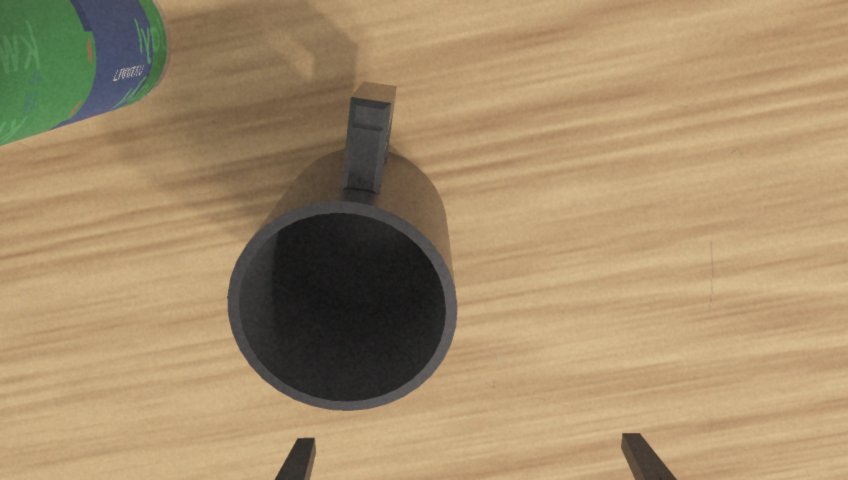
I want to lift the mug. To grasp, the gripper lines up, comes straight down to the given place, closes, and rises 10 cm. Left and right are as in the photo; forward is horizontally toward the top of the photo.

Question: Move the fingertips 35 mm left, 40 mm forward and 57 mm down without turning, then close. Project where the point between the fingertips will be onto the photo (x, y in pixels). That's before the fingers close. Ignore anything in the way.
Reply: (341, 216)

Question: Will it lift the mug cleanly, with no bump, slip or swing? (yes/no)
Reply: no

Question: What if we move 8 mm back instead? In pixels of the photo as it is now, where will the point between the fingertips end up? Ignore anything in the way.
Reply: (467, 470)

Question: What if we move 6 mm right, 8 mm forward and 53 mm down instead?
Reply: (477, 318)

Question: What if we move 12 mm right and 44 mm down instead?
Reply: (498, 353)

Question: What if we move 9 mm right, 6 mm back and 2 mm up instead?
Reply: (507, 468)

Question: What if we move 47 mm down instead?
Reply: (458, 350)
